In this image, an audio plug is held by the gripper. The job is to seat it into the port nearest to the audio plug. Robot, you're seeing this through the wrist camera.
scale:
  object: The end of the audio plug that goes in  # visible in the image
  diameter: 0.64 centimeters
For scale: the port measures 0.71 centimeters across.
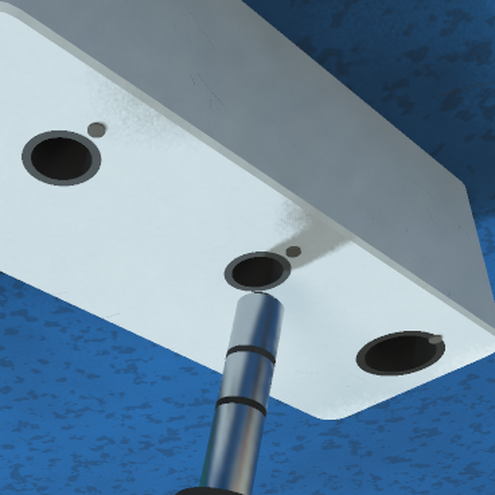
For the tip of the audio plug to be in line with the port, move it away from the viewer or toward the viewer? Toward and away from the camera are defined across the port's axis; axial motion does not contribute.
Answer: Away
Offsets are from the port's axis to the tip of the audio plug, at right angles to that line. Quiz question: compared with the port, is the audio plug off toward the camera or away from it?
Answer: Toward it
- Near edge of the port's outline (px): (256, 256)
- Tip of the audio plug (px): (261, 301)
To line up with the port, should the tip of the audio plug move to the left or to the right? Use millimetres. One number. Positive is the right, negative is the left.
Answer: -0.2
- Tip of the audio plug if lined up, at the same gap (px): (260, 305)
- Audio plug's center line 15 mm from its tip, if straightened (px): (271, 400)
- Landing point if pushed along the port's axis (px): (258, 268)
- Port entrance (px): (257, 272)
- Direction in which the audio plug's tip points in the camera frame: [0.22, -0.85, 0.49]
